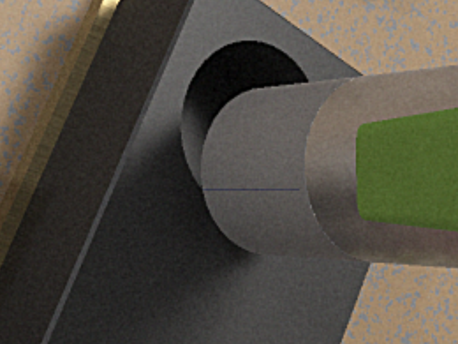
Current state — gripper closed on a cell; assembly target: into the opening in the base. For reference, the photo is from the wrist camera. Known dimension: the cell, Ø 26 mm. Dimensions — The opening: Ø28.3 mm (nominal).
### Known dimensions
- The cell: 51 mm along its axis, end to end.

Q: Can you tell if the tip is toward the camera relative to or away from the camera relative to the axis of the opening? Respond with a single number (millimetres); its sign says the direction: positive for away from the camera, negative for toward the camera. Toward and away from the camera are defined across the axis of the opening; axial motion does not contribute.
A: -1.9
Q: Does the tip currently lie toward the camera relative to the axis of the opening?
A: yes
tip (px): (267, 171)
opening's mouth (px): (253, 128)
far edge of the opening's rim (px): (321, 125)
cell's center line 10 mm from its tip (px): (313, 170)
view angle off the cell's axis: 40.8 degrees
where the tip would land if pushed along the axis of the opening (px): (245, 171)
